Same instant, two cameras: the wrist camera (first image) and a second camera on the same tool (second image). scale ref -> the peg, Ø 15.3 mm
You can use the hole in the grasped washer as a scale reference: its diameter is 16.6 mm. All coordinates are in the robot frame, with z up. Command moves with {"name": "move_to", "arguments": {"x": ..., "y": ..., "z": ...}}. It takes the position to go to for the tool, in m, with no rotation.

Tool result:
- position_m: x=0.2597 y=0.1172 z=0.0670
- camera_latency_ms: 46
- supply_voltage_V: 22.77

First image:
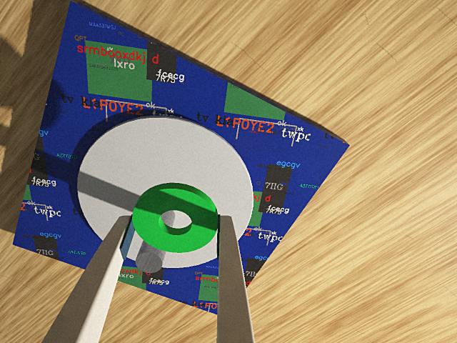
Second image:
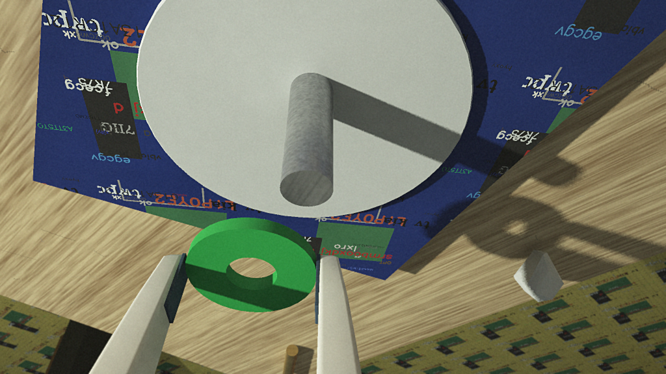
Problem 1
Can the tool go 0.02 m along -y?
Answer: {"name": "move_to", "arguments": {"x": 0.2597, "y": 0.0972, "z": 0.0670}}
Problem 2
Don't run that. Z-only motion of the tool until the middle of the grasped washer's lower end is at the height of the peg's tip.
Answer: {"name": "move_to", "arguments": {"x": 0.2597, "y": 0.1172, "z": 0.0645}}
